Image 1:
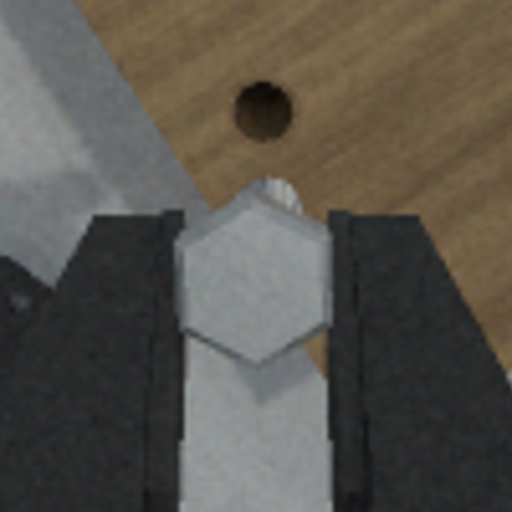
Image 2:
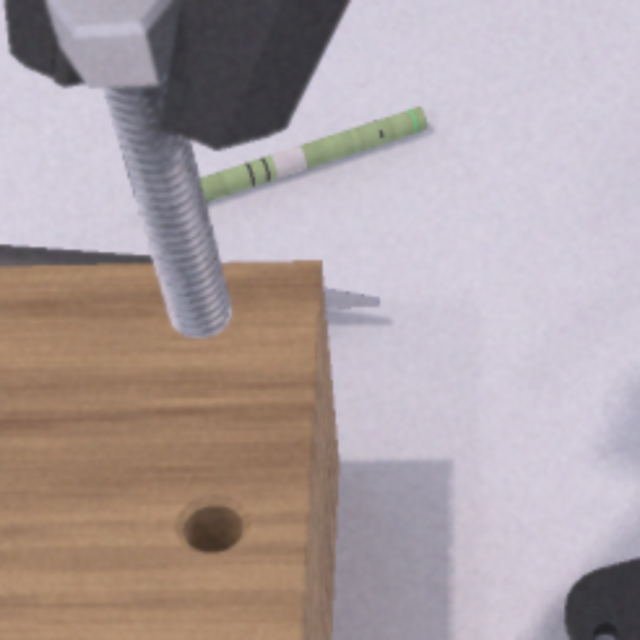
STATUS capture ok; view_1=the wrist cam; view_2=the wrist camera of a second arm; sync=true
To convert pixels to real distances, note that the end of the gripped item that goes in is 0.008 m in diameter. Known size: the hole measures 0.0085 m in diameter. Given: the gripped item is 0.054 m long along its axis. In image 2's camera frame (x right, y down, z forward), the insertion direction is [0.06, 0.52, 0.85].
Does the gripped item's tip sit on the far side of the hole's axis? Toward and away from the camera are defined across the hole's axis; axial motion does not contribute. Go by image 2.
yes
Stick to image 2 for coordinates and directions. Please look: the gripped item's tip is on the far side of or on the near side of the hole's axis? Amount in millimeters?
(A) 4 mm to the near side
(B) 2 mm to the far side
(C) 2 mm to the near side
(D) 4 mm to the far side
D
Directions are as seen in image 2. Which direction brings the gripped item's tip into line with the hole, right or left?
left
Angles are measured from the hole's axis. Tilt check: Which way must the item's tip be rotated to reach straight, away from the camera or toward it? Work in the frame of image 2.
The tip must be rotated 6.3° toward the camera.
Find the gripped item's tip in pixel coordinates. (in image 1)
(267, 211)
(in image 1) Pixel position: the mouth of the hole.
(262, 113)
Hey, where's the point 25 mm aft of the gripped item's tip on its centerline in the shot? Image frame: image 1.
(262, 239)
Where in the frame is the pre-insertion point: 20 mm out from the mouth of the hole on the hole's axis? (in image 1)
(263, 141)
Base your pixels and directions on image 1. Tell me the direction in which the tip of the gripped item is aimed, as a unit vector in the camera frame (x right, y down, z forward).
[0.03, -0.04, 1.00]
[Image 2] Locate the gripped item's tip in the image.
(201, 314)
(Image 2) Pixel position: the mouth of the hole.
(212, 524)
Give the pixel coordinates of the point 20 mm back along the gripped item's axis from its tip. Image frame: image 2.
(172, 207)
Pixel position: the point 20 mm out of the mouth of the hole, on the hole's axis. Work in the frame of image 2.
(195, 429)
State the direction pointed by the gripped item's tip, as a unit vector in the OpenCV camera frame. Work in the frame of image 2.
[0.11, 0.41, 0.91]
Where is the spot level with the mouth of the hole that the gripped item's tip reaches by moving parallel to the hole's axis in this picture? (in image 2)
(231, 499)
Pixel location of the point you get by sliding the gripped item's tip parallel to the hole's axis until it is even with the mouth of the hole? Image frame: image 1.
(265, 149)
